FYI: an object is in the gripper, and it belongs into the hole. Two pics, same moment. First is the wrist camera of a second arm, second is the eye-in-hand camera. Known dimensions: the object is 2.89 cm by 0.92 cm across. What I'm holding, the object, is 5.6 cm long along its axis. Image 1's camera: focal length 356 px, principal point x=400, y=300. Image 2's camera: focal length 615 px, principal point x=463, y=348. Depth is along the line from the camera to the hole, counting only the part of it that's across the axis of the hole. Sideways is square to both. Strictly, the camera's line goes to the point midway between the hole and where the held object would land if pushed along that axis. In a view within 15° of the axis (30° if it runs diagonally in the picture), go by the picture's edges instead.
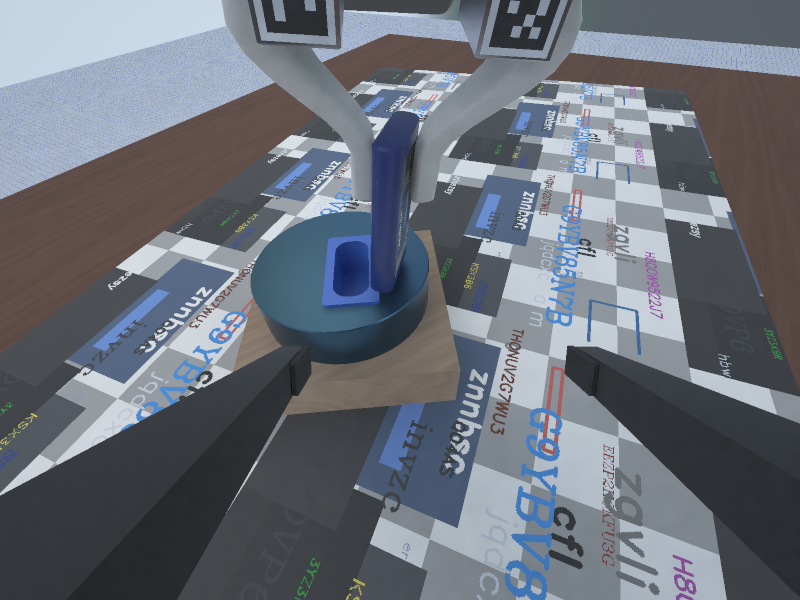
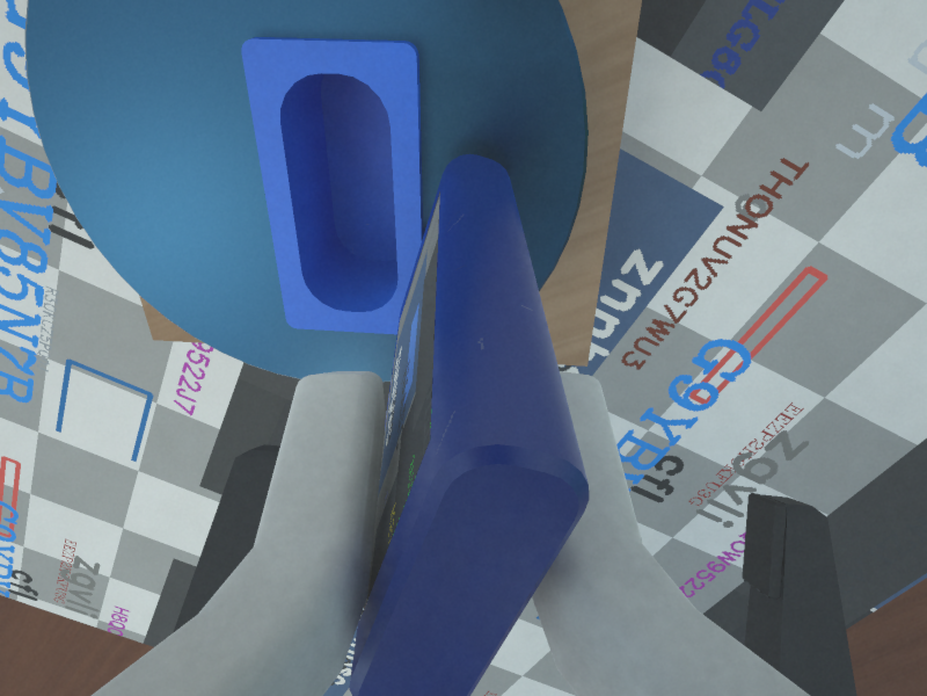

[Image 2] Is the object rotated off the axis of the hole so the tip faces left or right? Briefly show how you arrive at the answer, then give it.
Tip at x=451, y=254
50 mm back along its center line: x=453, y=541
If it were straight, that would be at x=380, y=536
The difference has a component of 65.4 px right
At about 13.32 px/mm, that's 65.4 / 13.32 = 4.9 mm
Its rear end leans asin(4.9 / 50) = 6° that way, so its tip points left
Final answer: left
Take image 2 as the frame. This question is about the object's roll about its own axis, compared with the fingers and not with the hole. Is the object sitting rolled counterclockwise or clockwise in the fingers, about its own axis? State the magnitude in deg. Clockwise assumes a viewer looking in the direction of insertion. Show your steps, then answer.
Across its tip, its midline runs from x=425, y=246 to x=477, y=261
Square in the fingers, that would run from x=424, y=254 to x=479, y=254
So it's rolled about 17° clockwise
Final answer: clockwise, 17°
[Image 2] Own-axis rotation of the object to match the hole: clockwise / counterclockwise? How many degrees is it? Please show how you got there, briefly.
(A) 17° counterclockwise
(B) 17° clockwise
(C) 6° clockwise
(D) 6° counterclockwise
Across its tip, its midline runs from x=425, y=246 to x=477, y=261
Matched to the hole, that would run from x=424, y=254 to x=479, y=254
So it's rolled about 17° clockwise
Final answer: A
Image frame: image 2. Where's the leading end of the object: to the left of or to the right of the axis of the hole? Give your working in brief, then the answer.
Tip at x=451, y=254, hole at x=342, y=205
Gap along the axis ≈ 2.3 mm
Pushed straight in, it lands at x=453, y=247
Its miss has a component of 117.8 px right
Scale that way ≈ 7.12 px/mm
Offset = 117.8 / 7.12 = 16.5 mm
Final answer: right
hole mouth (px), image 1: x=351, y=266
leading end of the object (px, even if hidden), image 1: x=388, y=268
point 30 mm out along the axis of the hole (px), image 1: x=340, y=205
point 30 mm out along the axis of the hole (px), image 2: x=267, y=309
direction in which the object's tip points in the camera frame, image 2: [-0.02, -0.55, 0.84]
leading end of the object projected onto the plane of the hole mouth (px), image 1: x=389, y=272
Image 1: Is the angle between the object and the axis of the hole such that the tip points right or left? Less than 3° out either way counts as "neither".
left
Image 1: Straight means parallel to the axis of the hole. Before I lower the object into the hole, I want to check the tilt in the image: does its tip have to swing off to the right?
Yes
